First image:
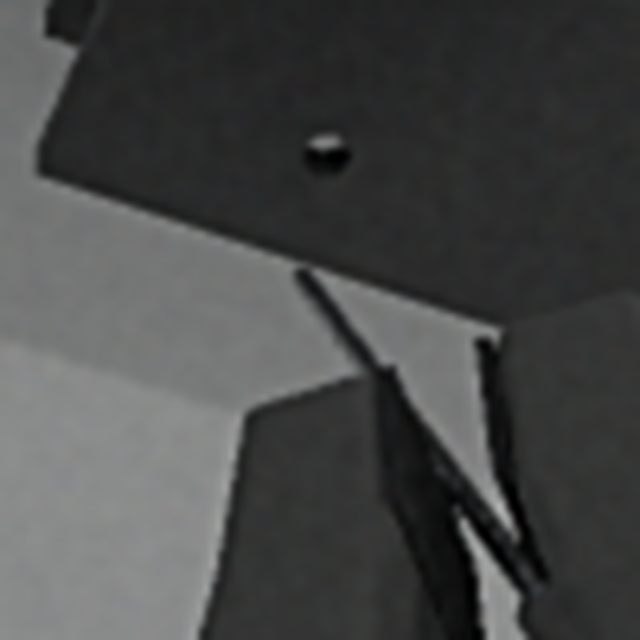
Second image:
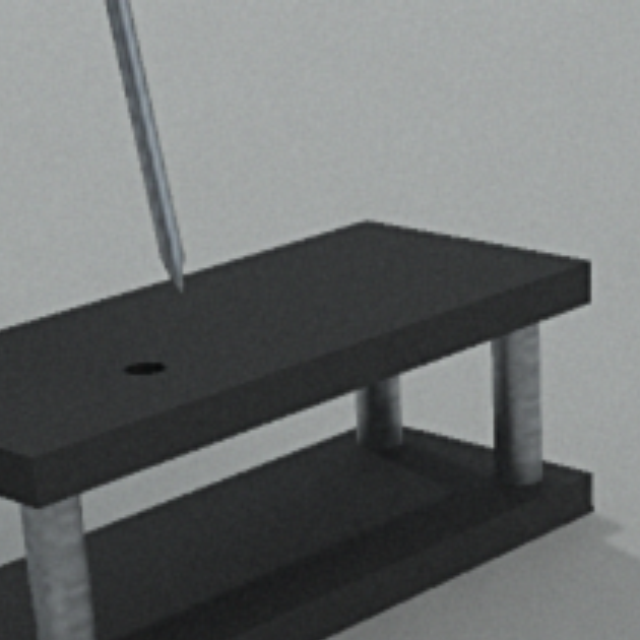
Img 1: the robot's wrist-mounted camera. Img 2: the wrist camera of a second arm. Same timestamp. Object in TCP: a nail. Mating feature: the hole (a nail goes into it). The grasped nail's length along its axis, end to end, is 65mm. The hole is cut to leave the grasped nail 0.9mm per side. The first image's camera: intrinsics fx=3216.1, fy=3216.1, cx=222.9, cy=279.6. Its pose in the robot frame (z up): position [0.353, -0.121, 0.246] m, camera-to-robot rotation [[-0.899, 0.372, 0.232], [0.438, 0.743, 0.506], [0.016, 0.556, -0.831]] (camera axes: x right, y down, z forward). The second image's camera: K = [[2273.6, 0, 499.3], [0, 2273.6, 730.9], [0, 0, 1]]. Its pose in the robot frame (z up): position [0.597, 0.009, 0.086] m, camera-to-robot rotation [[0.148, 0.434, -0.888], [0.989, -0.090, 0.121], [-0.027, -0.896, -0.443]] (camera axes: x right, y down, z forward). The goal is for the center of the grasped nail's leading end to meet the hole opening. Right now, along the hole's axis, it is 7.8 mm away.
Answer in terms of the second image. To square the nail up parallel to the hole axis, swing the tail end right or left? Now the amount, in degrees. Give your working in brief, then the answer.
Leading end at (180, 292)
20 mm back along its center line: (127, 50)
If it were straight, that would be at (157, 48)
The difference has a component of 29.8 px left
At about 12.39 px/mm, that's 29.8 / 12.39 = 2.4 mm
Its tail end leans asin(2.4 / 20) = 7° that way, so its leading end points right
Answer: Right, 7 deg
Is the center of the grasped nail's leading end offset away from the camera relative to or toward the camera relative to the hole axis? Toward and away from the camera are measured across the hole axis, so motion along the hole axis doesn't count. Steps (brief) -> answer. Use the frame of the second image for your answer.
The second image: leading end at (180, 292), hole at (145, 368)
The first image: leading end at (294, 268), hole at (327, 157)
Let g be the gap along the axis, d the offset away from the second image's camera, and s the offset to the right in the second image
s ≈ 3.6 mm
In the second image it looks 6.1 mm out along the axis: 0.96 g + 0.29 d = 6.1
In the first image it looks -3.3 mm across the axis (right is positive): 0.93 d + 0.37 s = -3.3
Solving: g = 7.9 mm, d = -5.0 mm
Answer: Toward
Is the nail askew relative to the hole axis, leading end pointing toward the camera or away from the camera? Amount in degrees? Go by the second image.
Toward, 17 deg
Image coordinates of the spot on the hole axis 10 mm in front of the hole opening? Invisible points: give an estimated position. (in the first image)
(332, 225)
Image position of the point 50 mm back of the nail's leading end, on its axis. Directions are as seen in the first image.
(482, 520)
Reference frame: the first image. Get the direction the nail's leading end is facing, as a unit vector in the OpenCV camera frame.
[-0.22, -0.33, 0.92]
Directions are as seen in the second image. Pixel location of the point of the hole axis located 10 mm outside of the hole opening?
(134, 255)
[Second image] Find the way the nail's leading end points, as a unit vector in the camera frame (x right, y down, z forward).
[0.19, 0.97, 0.18]
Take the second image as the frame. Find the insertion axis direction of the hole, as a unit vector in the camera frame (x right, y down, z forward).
[0.03, 0.90, 0.44]
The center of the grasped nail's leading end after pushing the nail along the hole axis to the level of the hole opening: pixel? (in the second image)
(188, 382)
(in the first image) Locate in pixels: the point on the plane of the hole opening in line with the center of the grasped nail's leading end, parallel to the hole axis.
(291, 214)
